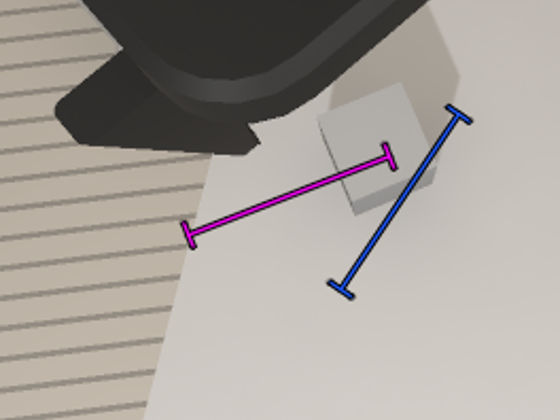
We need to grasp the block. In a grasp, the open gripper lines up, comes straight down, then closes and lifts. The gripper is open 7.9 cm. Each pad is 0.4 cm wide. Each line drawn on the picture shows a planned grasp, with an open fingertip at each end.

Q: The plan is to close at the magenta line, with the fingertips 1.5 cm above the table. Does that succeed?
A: No.
